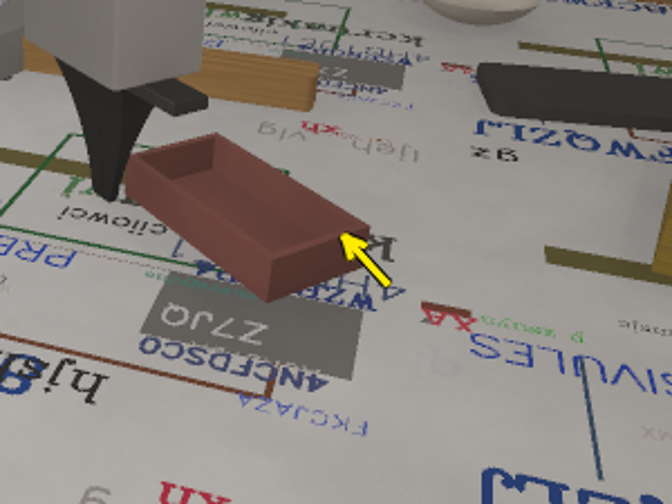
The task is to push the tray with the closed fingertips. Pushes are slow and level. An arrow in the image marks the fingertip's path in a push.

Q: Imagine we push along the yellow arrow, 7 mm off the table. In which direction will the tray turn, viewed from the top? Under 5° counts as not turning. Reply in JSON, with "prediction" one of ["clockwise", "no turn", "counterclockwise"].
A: {"prediction": "counterclockwise"}
